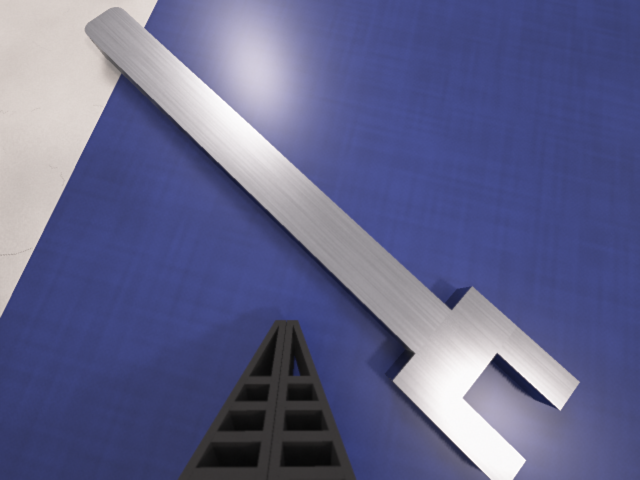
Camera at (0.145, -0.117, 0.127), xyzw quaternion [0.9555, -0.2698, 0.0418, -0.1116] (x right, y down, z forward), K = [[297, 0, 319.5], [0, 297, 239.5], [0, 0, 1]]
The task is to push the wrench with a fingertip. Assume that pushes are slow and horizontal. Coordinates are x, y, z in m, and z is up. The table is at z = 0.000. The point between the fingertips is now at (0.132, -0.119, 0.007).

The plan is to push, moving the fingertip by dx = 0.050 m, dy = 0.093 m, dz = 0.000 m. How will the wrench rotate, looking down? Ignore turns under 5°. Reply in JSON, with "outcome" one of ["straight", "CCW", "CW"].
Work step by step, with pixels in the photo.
The push goes from (287, 335) to (279, 99).
In the photo, it goes mostly up.
The center of mass is at (306, 216).
The push's line passes left of the center of mass.
Pushing up, left of the center of mass, turns it clockwise.
Answer: {"outcome": "CW"}

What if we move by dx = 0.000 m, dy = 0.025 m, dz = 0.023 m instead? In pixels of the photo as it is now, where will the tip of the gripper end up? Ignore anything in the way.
(242, 272)

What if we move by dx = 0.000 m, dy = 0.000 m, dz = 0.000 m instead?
(287, 335)

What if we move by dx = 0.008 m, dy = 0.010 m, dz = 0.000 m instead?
(291, 302)

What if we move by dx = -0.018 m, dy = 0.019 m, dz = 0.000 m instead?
(222, 319)
